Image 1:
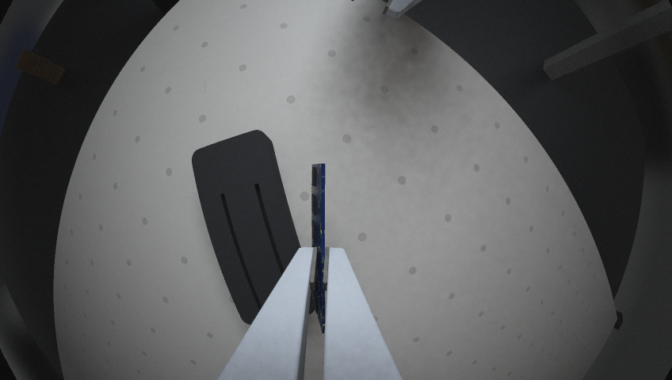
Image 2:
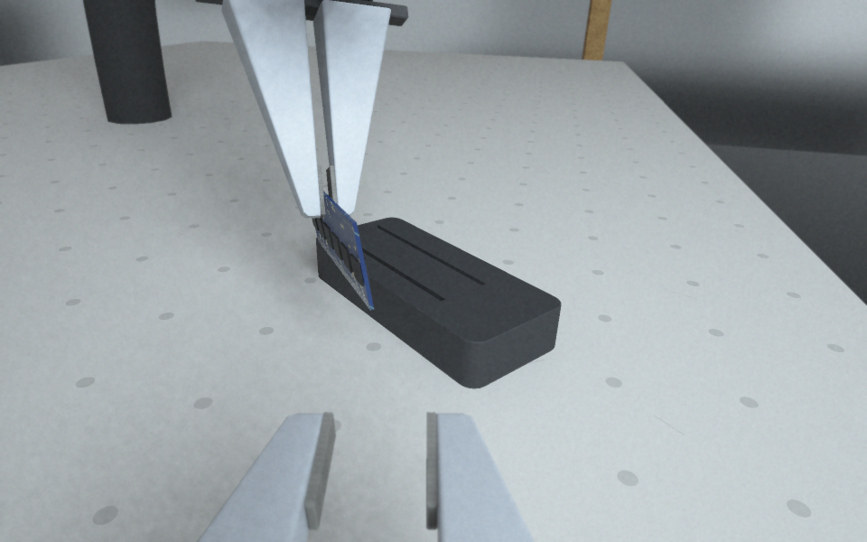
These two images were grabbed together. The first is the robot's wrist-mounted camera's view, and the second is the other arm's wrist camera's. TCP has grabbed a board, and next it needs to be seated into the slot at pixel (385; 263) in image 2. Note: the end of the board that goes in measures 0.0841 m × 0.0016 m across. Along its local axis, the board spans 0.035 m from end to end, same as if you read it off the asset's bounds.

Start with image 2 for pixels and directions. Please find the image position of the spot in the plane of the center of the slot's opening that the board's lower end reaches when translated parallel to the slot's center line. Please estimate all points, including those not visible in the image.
(342, 281)

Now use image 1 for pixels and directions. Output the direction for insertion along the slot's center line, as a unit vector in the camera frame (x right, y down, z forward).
[-0.10, 0.00, 1.00]

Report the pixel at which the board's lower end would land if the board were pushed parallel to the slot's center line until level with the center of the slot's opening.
(313, 235)

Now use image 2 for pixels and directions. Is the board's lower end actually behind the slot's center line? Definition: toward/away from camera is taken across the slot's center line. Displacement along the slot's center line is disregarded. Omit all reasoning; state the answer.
No

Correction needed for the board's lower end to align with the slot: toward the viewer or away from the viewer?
Away

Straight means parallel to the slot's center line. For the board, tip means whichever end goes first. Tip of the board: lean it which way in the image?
Left

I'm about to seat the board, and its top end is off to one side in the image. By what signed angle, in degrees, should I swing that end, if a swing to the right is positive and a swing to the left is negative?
9°

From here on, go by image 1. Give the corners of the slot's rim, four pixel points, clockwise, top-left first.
(254, 186), (258, 184), (298, 308), (294, 308)

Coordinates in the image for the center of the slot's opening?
(275, 251)

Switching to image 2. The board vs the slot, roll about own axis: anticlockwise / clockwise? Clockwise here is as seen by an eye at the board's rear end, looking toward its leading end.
Clockwise

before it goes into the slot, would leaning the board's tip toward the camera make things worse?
yes

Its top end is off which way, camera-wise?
Away from the camera.

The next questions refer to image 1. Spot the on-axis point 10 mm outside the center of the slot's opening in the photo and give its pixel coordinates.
(272, 255)

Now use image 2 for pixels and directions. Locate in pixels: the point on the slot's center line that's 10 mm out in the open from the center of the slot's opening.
(384, 244)

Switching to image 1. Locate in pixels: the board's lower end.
(313, 237)

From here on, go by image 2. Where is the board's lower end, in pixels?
(342, 270)

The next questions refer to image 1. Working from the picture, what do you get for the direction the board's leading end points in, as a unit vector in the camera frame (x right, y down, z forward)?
[-0.24, -0.08, 0.97]

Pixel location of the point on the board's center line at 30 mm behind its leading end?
(321, 256)

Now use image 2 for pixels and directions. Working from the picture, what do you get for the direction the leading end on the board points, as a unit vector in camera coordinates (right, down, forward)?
[0.13, 0.89, 0.43]

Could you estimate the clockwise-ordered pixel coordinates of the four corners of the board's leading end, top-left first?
(319, 242), (322, 241), (372, 307), (368, 308)

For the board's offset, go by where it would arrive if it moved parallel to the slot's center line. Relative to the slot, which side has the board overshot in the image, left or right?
Left

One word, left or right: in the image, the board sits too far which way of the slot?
left

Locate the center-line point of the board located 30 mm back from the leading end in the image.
(327, 205)

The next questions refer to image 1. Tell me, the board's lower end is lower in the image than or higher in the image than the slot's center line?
Higher
